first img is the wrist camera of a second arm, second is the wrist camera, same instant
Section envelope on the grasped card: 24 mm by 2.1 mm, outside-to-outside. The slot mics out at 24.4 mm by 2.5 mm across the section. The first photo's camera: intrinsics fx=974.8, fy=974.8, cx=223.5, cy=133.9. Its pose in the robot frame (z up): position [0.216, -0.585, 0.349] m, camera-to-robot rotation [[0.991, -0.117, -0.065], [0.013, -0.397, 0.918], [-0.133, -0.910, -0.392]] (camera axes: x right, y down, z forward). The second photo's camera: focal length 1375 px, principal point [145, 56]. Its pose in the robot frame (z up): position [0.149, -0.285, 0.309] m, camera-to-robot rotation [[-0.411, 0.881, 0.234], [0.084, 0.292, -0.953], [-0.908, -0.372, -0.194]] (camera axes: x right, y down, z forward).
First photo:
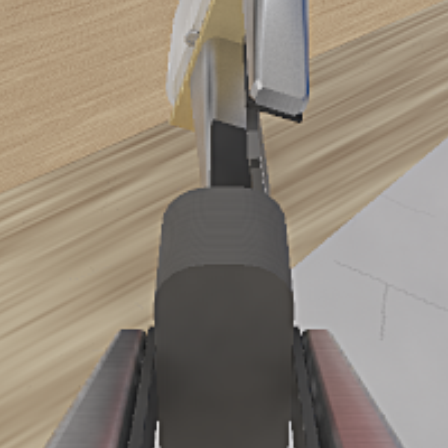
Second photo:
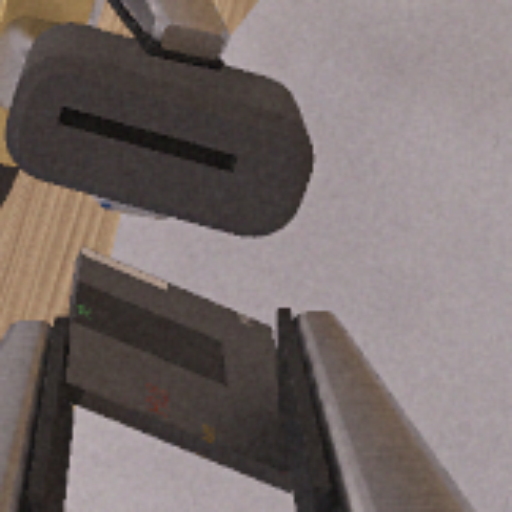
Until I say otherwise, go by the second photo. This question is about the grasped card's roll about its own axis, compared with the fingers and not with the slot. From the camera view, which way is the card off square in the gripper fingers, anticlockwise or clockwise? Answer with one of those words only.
clockwise
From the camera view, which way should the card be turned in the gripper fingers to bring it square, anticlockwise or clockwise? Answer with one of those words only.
anticlockwise
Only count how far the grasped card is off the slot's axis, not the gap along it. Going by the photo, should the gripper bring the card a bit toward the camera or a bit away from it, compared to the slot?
A bit toward the camera, 9.6 mm.
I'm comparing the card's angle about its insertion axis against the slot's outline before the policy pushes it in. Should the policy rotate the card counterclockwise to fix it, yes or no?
Yes.
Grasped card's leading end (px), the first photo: [262, 214]
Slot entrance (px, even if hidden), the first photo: [215, 283]
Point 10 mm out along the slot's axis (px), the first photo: [216, 245]
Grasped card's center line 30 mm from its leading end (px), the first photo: [257, 134]
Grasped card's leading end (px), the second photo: [174, 293]
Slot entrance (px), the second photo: [148, 139]
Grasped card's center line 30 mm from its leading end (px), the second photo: [179, 427]
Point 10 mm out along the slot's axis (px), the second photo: [147, 164]
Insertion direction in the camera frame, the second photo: [0.00, -0.25, 0.97]
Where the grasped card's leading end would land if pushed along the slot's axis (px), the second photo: [170, 206]
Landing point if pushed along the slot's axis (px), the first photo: [268, 312]
